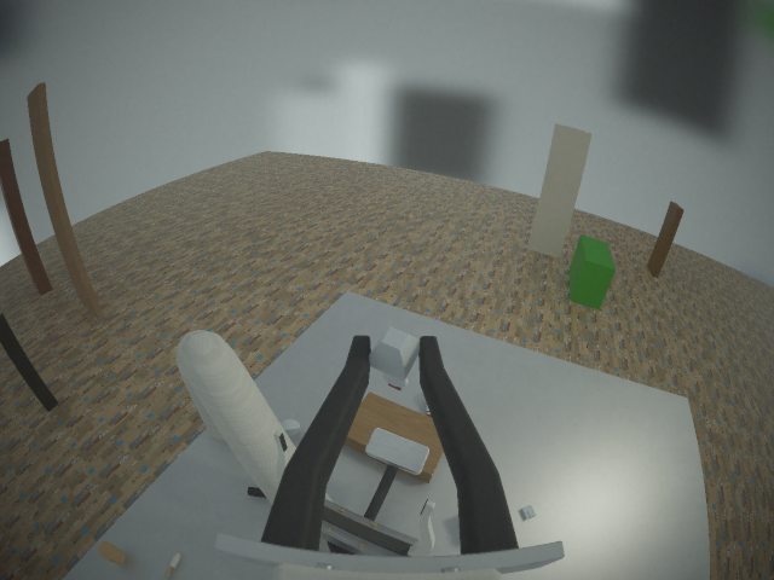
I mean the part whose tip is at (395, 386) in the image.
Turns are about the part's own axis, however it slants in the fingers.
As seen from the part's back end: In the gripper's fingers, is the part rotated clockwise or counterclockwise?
Clockwise
